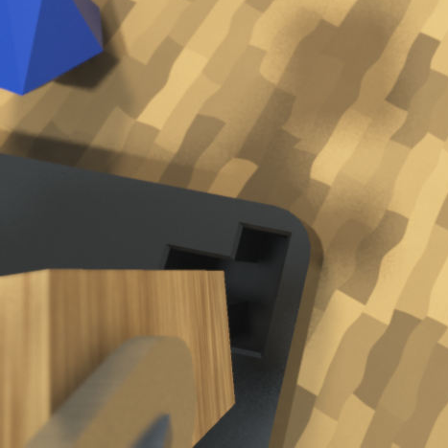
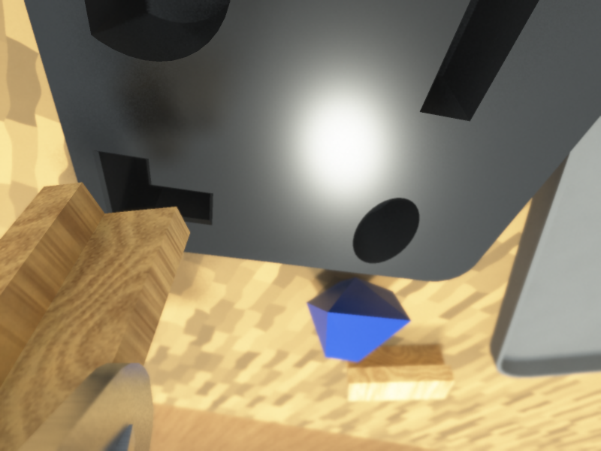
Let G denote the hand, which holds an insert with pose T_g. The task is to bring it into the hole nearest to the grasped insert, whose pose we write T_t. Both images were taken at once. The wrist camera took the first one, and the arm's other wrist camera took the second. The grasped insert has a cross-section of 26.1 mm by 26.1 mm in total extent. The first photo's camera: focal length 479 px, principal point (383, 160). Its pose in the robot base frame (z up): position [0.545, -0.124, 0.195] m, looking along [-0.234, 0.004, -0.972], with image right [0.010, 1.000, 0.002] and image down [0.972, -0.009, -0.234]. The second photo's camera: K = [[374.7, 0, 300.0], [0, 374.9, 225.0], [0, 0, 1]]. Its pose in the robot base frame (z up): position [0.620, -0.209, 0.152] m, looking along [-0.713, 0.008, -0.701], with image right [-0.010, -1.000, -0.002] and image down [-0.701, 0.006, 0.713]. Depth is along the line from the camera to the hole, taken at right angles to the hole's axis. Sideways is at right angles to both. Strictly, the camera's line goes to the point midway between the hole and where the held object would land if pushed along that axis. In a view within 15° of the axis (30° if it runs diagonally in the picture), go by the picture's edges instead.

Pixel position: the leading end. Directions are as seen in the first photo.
(164, 346)
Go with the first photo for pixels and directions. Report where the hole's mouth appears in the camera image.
(217, 281)
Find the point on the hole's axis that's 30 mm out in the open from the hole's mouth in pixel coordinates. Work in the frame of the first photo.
(164, 283)
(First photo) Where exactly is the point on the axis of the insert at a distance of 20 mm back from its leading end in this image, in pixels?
(114, 365)
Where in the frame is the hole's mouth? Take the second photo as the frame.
(158, 202)
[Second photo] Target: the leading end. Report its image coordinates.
(130, 224)
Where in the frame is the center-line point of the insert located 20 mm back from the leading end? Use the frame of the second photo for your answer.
(92, 298)
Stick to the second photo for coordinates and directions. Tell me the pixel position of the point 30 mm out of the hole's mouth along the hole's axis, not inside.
(125, 286)
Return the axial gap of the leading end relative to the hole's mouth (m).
0.0216
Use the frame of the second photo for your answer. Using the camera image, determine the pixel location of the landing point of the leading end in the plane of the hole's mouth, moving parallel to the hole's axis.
(155, 168)
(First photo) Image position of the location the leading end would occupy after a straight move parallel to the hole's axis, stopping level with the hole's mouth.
(203, 333)
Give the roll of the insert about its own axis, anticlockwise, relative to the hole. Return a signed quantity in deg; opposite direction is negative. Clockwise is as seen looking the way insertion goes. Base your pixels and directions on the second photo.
20
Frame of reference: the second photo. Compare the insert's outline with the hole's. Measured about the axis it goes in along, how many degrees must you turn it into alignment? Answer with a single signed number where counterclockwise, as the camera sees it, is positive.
-20 degrees
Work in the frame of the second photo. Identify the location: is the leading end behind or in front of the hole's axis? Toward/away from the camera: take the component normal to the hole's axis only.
in front
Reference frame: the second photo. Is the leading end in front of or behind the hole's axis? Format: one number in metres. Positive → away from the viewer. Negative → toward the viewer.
-0.0121
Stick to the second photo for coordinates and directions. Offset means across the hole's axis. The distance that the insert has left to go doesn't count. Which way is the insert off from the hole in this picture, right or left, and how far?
Left, 4.3 mm
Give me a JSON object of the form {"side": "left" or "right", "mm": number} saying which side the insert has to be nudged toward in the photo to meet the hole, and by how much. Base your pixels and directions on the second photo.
{"side": "right", "mm": 4.3}
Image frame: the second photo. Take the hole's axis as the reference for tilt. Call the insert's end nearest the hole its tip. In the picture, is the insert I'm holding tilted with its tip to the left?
No
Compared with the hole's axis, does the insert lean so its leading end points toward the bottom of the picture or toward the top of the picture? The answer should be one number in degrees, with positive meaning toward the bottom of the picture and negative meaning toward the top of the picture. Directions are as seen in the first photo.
-1
